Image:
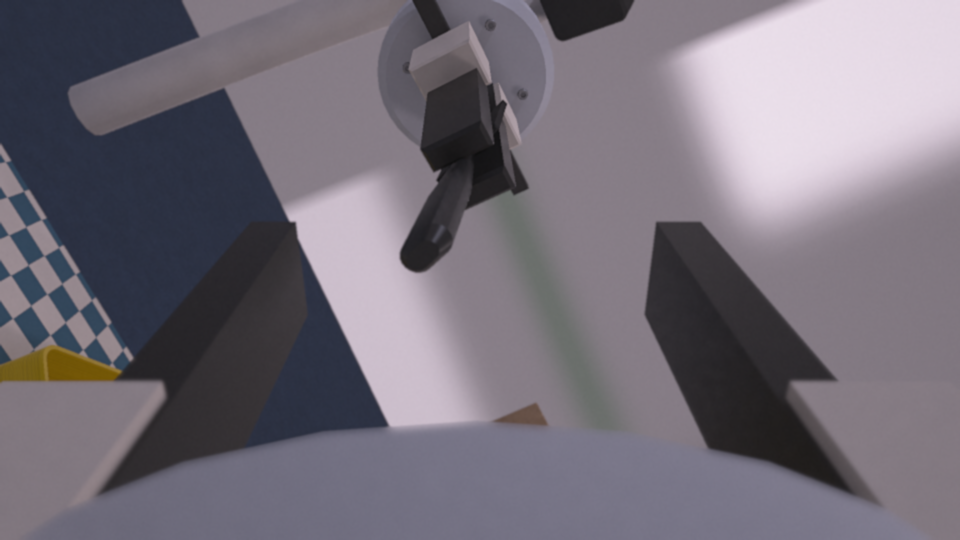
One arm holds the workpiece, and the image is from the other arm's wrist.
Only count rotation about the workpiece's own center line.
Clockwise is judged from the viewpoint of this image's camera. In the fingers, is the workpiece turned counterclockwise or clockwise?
Counterclockwise
